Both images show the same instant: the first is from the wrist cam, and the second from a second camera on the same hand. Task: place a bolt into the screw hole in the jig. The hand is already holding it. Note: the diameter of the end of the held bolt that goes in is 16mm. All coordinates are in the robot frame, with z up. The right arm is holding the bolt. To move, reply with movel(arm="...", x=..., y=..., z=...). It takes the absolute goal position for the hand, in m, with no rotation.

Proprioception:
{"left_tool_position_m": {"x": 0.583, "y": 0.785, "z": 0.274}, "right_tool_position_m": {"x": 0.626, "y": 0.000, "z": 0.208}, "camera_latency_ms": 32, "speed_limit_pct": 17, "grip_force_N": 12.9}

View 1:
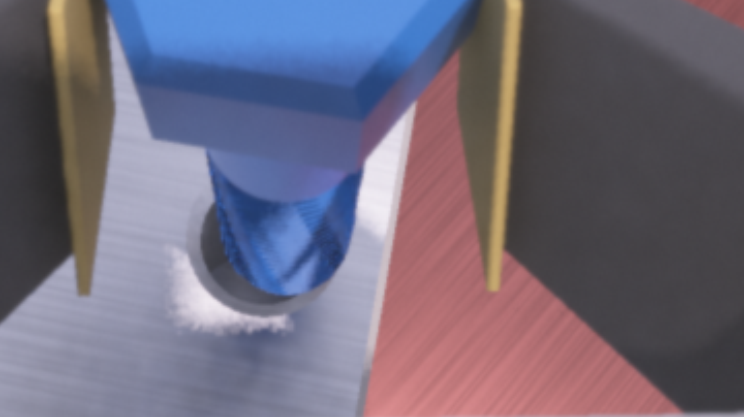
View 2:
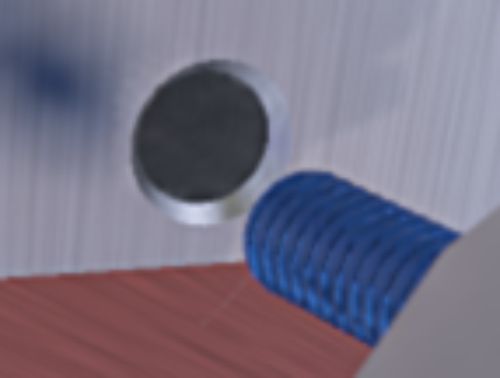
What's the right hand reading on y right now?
0.000
